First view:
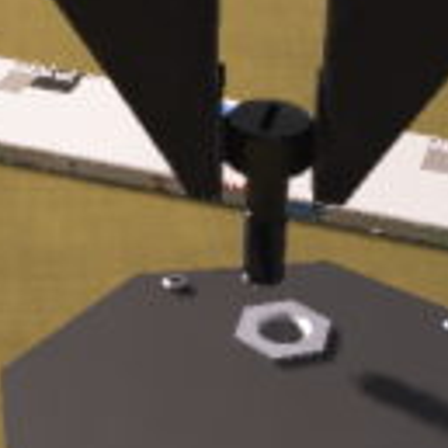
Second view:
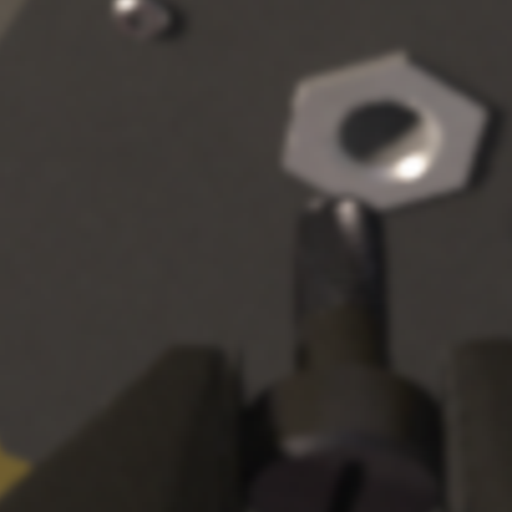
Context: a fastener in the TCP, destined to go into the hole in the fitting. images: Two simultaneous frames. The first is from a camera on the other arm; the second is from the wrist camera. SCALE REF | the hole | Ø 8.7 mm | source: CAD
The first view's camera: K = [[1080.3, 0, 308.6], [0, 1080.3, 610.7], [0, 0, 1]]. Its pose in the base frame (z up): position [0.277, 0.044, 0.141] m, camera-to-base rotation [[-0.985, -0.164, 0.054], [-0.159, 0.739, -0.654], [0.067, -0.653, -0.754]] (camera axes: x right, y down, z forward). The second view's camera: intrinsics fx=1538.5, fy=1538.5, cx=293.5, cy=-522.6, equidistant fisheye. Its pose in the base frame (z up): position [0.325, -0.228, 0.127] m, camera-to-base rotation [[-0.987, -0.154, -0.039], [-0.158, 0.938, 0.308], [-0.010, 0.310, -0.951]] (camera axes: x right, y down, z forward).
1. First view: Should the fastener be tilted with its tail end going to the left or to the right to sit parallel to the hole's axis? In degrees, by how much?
0.0 deg
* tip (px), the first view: [263, 276]
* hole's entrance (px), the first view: [283, 328]
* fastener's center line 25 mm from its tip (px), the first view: [268, 144]
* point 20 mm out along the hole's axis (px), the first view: [288, 233]
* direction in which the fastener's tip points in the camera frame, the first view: [-0.07, 0.65, 0.75]
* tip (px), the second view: [339, 223]
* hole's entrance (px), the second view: [384, 140]
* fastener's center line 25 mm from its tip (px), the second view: [343, 450]
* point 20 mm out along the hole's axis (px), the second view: [392, 299]
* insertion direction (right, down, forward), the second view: [0.01, -0.31, 0.95]
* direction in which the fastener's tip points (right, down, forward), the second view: [0.01, -0.31, 0.95]
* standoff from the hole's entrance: 11.0 mm
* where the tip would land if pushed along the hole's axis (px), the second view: [338, 140]
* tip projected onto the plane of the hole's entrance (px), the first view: [261, 326]
